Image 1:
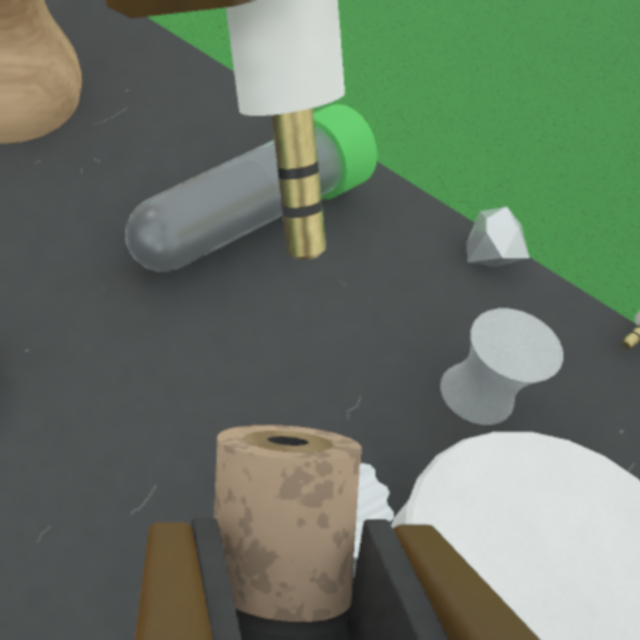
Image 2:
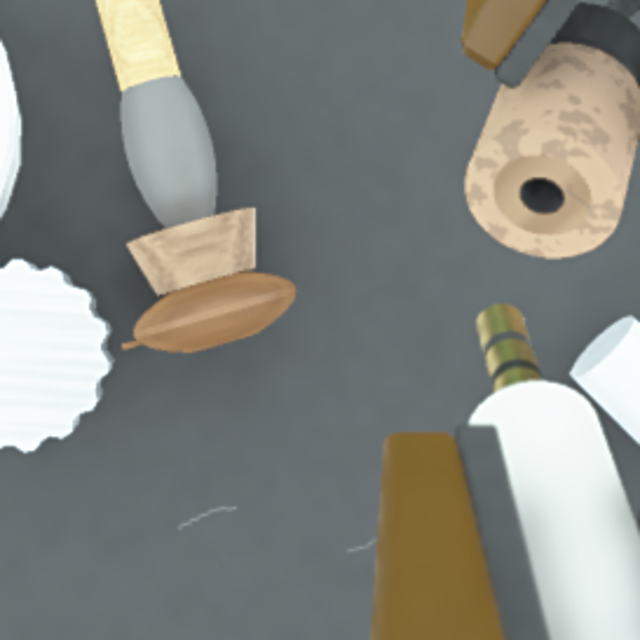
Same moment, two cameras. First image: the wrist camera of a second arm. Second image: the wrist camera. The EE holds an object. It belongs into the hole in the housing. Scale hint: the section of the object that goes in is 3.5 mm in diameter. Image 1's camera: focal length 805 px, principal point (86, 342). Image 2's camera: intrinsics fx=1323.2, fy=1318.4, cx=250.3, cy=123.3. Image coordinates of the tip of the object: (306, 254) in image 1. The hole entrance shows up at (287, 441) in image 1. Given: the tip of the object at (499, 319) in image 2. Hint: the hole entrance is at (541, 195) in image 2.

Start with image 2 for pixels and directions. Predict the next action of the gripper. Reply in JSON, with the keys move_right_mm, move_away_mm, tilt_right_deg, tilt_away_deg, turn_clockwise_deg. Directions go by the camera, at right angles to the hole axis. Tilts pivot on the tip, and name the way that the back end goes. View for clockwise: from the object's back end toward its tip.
{"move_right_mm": 0.2, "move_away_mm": 1.1, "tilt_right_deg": -18, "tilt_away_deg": 13, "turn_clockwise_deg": 0}
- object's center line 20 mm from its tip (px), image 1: (283, 27)
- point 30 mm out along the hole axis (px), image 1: (305, 121)
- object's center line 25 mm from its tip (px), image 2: (566, 555)
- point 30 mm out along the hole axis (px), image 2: (462, 445)
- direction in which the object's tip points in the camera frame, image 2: [0.01, -0.41, 0.91]
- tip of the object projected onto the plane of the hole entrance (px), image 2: (542, 185)
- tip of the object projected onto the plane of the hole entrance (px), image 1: (296, 443)
